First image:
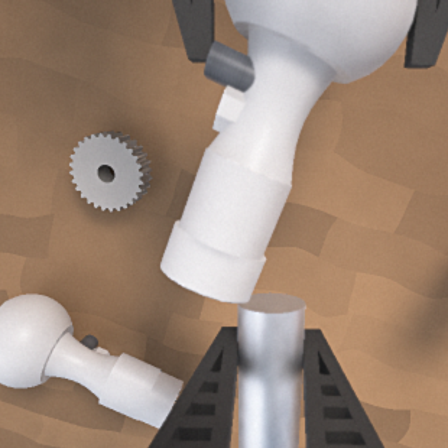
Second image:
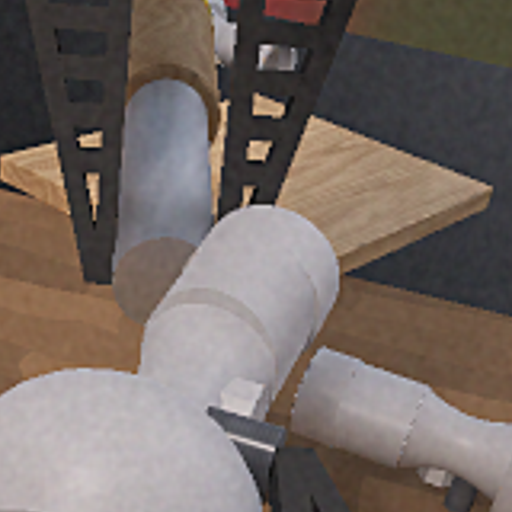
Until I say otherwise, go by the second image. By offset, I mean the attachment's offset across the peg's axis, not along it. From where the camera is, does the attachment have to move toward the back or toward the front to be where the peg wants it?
back
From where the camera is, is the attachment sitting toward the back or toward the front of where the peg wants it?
front
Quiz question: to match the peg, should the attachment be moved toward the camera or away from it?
Away from it
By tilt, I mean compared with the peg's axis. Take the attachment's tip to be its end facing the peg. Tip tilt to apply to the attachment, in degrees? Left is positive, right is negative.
+22°
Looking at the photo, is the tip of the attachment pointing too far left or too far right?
It's pointing too far right.
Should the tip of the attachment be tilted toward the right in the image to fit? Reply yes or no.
no
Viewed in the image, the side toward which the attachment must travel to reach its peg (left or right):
Left
